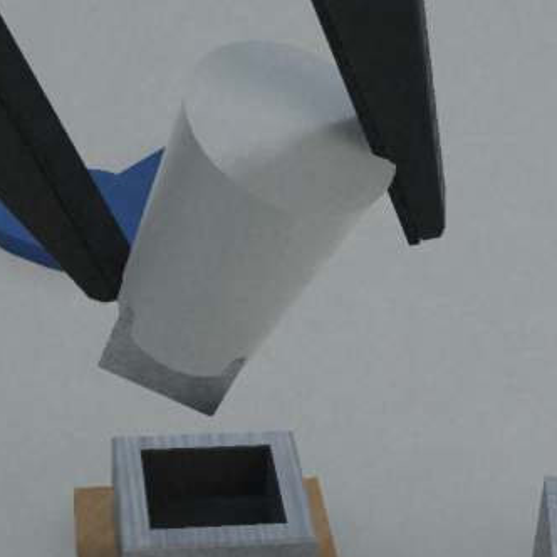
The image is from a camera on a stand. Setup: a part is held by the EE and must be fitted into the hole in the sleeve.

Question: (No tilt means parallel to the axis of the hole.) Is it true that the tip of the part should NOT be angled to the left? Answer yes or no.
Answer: yes

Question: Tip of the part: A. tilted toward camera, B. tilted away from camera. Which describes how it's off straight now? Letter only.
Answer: B

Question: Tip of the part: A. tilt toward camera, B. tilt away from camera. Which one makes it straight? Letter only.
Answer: A

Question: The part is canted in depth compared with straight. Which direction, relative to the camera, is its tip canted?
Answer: Away from the camera

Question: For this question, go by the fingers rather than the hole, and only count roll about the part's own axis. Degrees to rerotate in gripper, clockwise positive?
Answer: -12°

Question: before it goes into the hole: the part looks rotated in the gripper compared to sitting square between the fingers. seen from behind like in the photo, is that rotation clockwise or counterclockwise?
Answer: clockwise

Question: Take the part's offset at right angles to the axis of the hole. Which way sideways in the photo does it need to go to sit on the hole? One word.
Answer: right

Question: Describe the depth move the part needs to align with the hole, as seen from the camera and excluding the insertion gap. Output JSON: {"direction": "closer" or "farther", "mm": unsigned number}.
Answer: {"direction": "closer", "mm": 2.8}

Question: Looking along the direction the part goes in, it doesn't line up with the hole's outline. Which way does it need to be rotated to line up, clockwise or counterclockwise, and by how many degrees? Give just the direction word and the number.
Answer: counterclockwise 18

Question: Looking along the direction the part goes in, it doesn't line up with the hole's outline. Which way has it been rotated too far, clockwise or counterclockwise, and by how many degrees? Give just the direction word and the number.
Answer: clockwise 18

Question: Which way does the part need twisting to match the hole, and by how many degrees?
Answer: Counterclockwise, 18°
